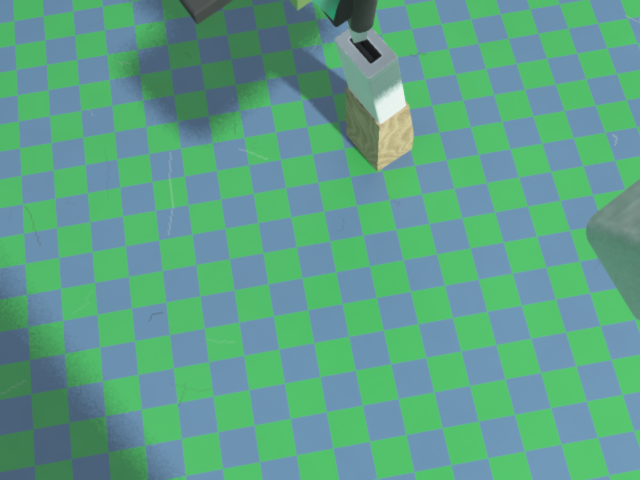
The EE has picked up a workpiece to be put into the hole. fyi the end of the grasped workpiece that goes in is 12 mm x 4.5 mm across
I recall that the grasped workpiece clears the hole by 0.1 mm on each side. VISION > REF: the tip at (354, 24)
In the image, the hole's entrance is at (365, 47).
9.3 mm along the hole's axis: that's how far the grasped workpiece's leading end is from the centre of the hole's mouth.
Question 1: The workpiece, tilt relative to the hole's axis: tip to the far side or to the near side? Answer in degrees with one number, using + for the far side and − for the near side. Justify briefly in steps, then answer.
Tip at (354, 24)
10 mm back along its center line: (356, 12)
If it were straight, that would be at (350, 7)
The difference has a component of 5.4 px to the near side
At about 2.74 px/mm, that's 5.4 / 2.74 = 2.0 mm
Its tail end leans asin(2.0 / 10) = 12° that way, so its tip points to the far side
Answer: 12
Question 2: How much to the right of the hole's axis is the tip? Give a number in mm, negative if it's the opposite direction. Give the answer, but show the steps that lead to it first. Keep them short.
Tip at (354, 24), hole at (365, 47)
Gap along the axis ≈ 9.3 mm
Pushed straight in, it lands at (358, 39)
Its miss has a component of 5.2 px left
Scale that way ≈ 3.02 px/mm
Offset = 5.2 / 3.02 = 1.7 mm
Answer: -1.7
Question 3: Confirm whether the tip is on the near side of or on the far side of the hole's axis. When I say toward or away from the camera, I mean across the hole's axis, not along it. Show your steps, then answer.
Tip at (354, 24), hole at (365, 47)
Gap along the axis ≈ 9.3 mm
Pushed straight in, it lands at (358, 39)
Its miss has a component of 9.5 px to the far side
Scale that way ≈ 2.62 px/mm
Offset = 9.5 / 2.62 = 3.6 mm
Answer: Far side
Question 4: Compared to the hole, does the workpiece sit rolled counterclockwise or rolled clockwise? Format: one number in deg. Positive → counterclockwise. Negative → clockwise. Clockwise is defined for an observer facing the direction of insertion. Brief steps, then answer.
Across its tip, its midline runs from (348, 26) to (361, 22)
Matched to the hole, that would run from (349, 28) to (360, 20)
So it's rolled about 19° clockwise
Answer: -19
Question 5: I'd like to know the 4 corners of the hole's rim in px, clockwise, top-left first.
(348, 39), (360, 31), (382, 55), (370, 64)
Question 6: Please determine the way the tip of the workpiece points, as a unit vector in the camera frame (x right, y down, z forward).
[-0.01, 0.16, 0.99]
